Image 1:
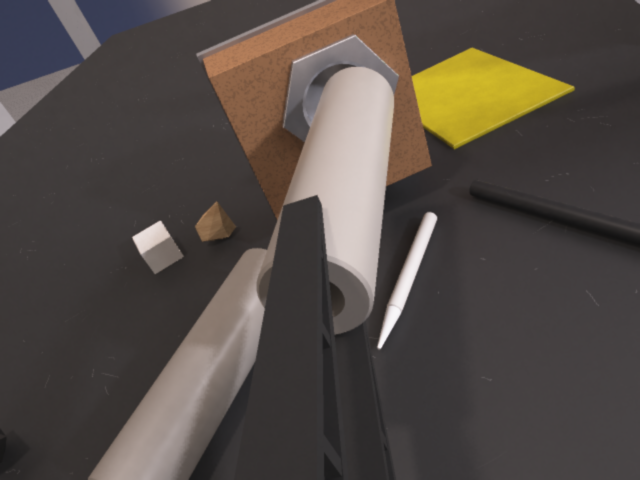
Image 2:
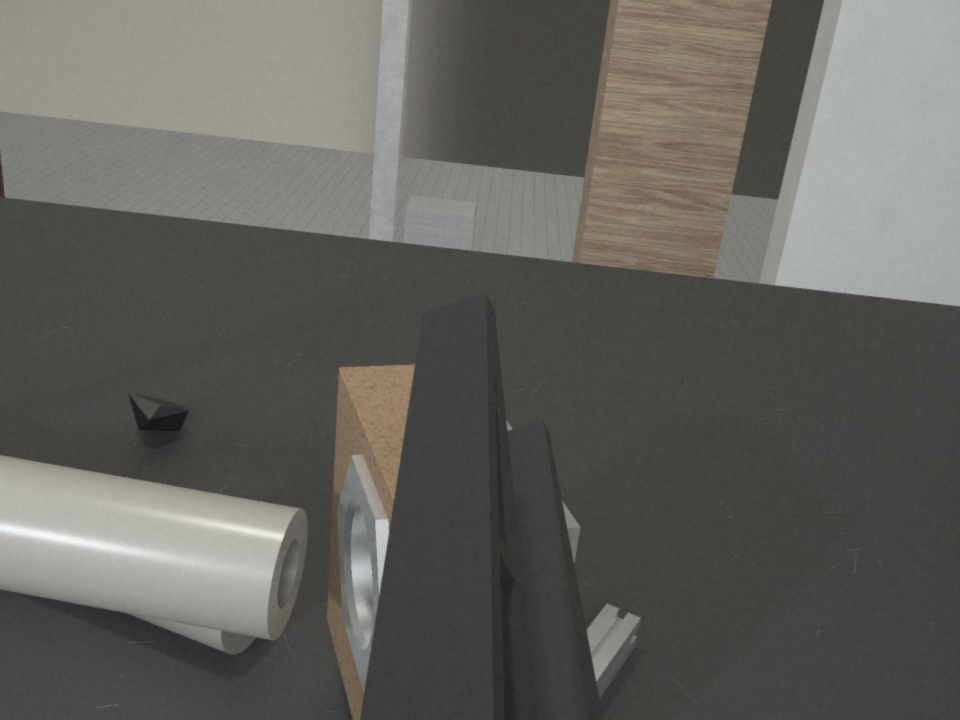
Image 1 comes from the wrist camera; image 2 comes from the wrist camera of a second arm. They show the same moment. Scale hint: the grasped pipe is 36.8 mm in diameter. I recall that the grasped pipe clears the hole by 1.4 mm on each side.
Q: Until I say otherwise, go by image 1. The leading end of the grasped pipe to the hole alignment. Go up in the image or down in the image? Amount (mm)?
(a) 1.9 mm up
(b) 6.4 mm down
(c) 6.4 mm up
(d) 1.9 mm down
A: b

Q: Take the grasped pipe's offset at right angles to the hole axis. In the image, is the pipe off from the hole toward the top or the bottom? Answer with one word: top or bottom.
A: top

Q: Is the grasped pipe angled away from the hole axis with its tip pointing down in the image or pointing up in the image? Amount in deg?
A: 7° up

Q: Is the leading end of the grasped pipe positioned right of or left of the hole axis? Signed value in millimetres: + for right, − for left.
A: +2.0

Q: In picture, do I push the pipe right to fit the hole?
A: No

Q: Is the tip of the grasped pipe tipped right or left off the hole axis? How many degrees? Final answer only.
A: 24° right

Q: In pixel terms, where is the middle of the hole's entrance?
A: (341, 101)

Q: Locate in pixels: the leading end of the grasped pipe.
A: (357, 102)

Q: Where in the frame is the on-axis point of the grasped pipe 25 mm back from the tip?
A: (352, 125)

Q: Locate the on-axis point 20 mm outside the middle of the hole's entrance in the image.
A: (353, 114)

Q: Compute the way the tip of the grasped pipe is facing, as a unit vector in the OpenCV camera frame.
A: [0.15, -0.65, 0.75]

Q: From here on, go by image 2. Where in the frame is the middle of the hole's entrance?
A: (357, 573)

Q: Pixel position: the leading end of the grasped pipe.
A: (288, 573)

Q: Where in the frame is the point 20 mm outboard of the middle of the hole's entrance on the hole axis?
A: (288, 580)

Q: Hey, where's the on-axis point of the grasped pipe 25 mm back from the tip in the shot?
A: (203, 558)

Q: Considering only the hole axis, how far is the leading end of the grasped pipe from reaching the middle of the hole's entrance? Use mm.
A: 20.7 mm

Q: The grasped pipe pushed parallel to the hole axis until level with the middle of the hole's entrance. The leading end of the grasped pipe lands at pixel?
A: (360, 566)

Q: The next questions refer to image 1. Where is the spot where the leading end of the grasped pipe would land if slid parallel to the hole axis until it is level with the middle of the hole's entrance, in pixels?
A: (345, 89)

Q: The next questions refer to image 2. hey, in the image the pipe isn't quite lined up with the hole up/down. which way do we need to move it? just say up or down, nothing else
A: down
